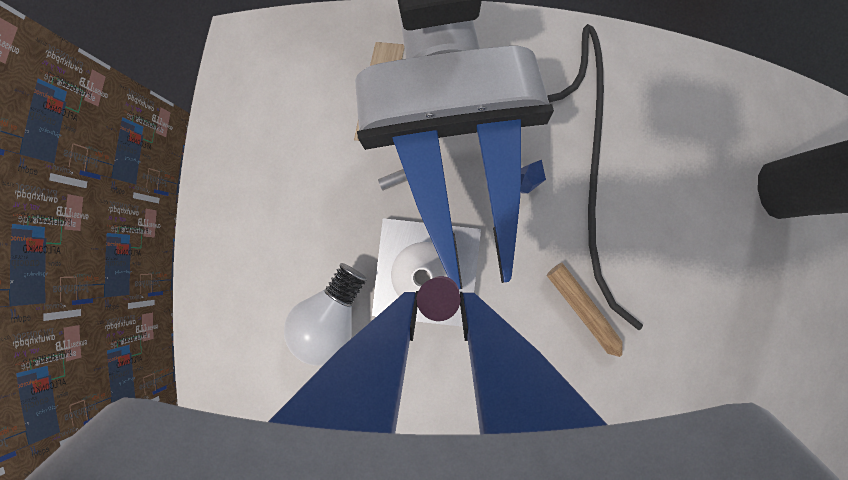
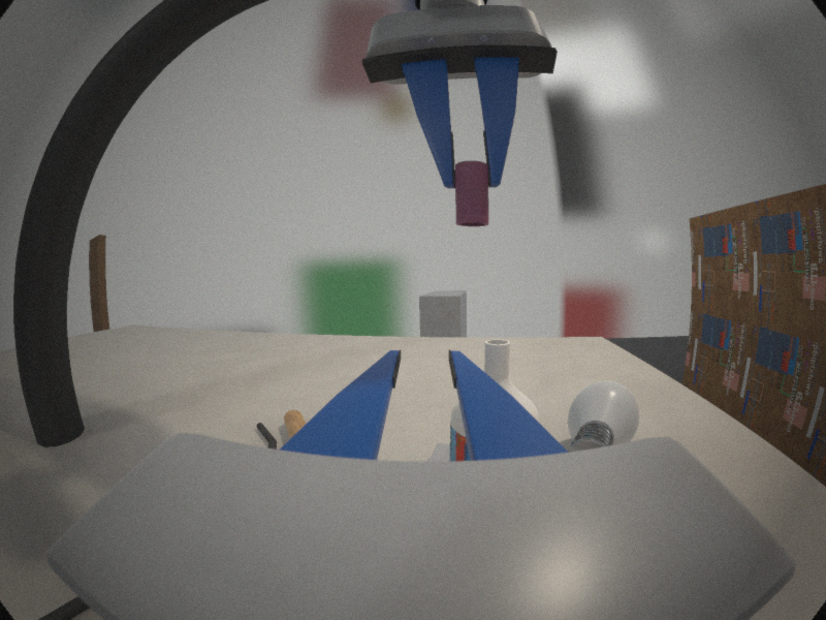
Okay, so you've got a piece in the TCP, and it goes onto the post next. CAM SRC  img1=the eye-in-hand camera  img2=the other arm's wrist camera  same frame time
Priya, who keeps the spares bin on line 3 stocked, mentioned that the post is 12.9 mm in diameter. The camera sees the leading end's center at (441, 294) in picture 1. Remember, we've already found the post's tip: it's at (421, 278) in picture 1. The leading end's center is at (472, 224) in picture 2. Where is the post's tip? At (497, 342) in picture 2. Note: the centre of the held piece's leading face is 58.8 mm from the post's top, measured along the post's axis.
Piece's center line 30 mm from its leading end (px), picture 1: (438, 299)
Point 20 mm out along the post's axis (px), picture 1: (420, 279)
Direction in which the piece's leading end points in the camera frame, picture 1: [0.08, 0.07, 0.99]
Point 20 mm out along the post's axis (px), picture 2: (497, 301)
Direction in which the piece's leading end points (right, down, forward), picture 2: [-0.01, 0.99, 0.13]
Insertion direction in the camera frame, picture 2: [0.03, 0.99, 0.11]
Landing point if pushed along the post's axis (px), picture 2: (474, 340)
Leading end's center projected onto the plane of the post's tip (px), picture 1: (440, 285)
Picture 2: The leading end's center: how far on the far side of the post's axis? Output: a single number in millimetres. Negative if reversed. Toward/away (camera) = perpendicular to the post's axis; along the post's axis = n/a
4.0
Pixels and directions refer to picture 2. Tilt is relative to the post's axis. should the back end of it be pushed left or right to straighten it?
left
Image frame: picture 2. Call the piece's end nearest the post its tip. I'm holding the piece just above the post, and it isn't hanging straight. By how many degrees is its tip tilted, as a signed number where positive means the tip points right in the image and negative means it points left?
-2°
